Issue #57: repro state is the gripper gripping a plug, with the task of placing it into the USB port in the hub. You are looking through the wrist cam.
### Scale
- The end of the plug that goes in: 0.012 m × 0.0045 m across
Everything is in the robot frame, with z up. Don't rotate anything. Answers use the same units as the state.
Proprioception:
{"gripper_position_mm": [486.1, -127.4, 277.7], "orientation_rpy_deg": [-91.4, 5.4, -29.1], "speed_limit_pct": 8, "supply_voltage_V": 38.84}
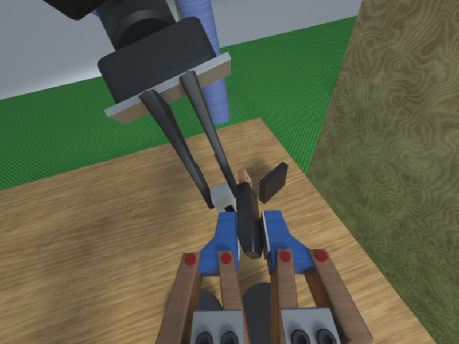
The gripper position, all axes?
[486.1, -127.4, 277.7]
